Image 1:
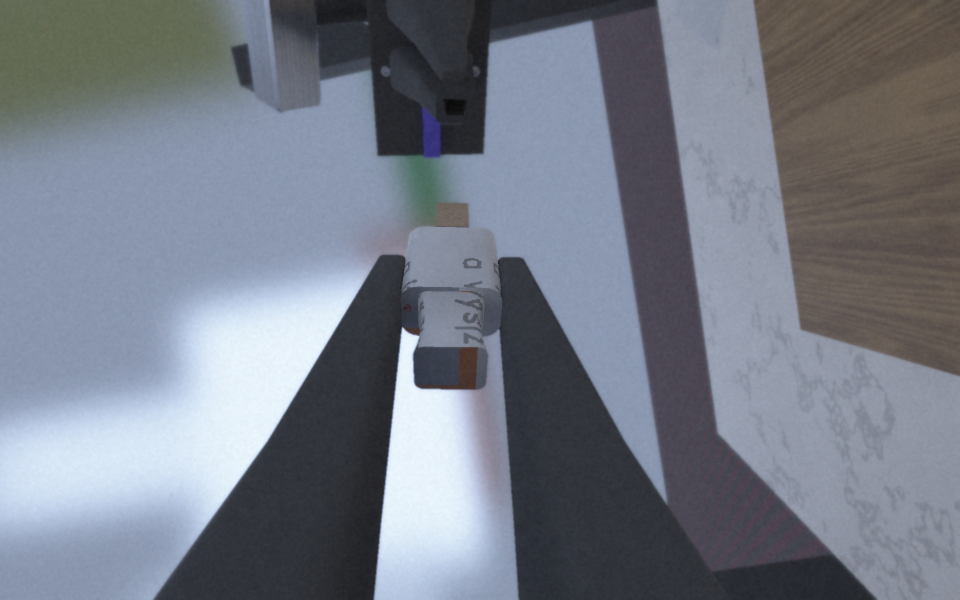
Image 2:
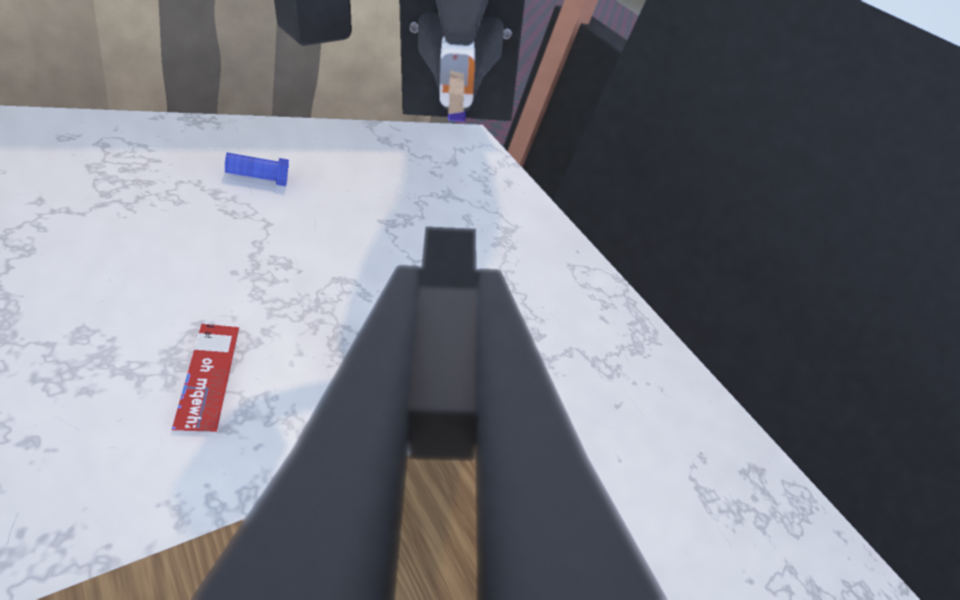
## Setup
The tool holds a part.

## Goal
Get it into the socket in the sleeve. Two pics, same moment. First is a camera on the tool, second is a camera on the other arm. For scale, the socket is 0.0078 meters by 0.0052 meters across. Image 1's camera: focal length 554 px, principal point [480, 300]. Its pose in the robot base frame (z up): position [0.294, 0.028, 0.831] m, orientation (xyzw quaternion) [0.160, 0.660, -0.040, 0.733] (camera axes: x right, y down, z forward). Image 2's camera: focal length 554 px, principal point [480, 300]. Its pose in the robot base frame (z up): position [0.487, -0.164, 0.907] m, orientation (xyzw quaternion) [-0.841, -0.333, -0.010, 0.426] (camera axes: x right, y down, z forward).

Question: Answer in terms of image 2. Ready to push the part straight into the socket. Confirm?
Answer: Yes. It's lined up and straight, so slide it straight in.
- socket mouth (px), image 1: [455, 107]
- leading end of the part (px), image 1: [452, 211]
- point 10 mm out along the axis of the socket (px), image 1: [455, 118]
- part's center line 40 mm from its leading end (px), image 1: [451, 326]
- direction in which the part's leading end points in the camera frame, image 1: [-0.03, -0.60, 0.80]
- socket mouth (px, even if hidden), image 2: [449, 251]
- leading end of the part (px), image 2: [456, 103]
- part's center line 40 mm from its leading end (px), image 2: [457, 54]
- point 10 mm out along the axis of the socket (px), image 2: [450, 222]
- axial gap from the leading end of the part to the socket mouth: 69.6 mm
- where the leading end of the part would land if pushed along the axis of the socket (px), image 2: [450, 250]
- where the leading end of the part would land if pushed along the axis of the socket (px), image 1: [454, 108]
